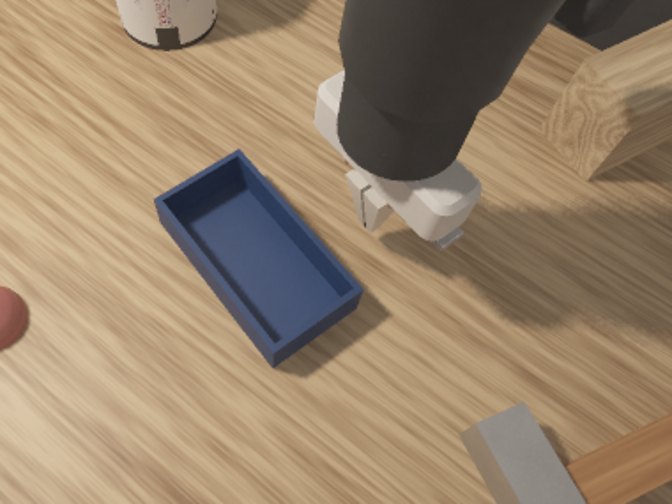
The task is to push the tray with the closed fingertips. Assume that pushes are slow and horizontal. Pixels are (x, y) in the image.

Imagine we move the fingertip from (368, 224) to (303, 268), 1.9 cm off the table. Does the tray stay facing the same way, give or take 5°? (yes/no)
no
